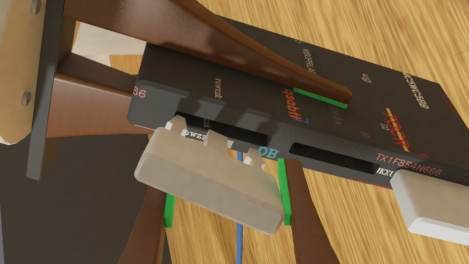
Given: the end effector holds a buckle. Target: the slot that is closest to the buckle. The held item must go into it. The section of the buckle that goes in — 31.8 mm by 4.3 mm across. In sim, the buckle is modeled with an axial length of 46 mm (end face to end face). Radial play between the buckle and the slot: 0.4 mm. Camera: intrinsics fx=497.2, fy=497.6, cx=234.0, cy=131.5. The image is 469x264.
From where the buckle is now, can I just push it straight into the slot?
Not yet. Tilt the buckle's tail end 22° away from the camera, pivoting on its leading end. Roll it 6° counterclockwise, as seen from its tail end. Shift the buckle 2.3 mm right and 0.9 mm toward the camera. Then slide it straight in.
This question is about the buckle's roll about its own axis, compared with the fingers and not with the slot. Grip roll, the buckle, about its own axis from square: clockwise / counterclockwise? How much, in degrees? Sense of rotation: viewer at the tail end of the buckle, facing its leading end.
clockwise, 26°
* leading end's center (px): (215, 138)
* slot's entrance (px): (223, 129)
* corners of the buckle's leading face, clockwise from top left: (176, 114), (259, 151), (253, 162), (171, 126)
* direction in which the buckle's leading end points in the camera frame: [-0.01, -0.27, 0.96]
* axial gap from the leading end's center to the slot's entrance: 3.7 mm
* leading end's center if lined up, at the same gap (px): (223, 136)
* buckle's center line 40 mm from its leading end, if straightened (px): (213, 237)
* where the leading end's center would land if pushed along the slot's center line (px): (215, 131)
